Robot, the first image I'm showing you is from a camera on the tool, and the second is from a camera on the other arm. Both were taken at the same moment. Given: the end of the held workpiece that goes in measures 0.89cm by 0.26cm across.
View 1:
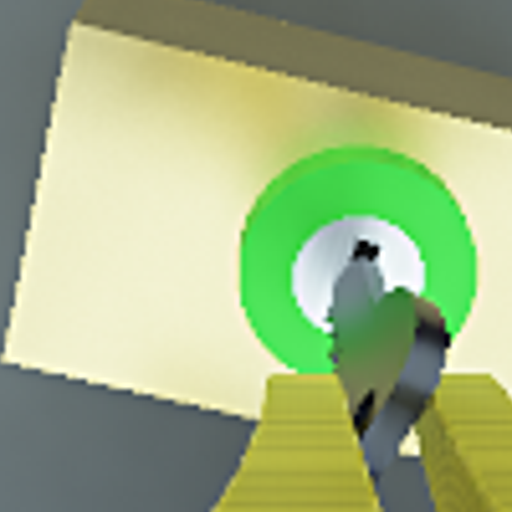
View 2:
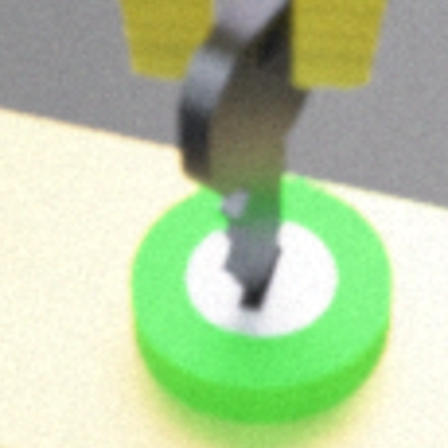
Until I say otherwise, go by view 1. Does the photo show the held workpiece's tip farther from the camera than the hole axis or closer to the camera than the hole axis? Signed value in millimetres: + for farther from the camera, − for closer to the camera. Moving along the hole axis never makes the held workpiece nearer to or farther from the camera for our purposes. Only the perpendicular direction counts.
0
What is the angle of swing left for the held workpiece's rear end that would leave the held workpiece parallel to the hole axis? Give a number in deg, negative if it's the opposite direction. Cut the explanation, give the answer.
+1
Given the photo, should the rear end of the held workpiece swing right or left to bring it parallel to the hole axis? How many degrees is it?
1° left
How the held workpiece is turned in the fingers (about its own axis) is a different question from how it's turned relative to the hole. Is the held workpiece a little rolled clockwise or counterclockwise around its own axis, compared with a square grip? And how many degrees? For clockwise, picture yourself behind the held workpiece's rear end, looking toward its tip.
29° clockwise
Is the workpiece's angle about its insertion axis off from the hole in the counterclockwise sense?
No.
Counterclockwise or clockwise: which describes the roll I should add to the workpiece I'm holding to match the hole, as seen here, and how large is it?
Counterclockwise, 15°.
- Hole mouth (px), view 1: (358, 278)
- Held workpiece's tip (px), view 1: (347, 283)
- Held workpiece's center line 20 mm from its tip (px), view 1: (364, 352)
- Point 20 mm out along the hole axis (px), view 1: (372, 346)
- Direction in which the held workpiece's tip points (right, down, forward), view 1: [0.01, -0.40, 0.92]
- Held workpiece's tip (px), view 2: (249, 280)
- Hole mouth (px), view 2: (261, 277)
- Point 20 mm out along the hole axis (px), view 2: (259, 149)
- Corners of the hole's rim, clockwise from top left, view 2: (260, 240), (287, 246), (261, 314), (234, 307)
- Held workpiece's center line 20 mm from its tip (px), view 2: (250, 151)
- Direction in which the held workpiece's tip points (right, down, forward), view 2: [-0.01, 0.65, 0.76]
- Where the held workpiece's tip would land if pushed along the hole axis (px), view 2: (249, 281)
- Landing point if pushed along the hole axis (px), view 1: (347, 283)
